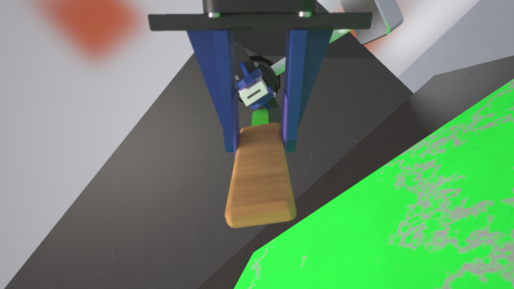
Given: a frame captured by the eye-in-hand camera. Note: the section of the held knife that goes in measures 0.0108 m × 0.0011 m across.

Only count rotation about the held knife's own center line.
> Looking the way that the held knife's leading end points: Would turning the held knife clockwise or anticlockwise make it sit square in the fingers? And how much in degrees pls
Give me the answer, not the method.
10 degrees clockwise
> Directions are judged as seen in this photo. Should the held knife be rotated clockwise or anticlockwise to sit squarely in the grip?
clockwise
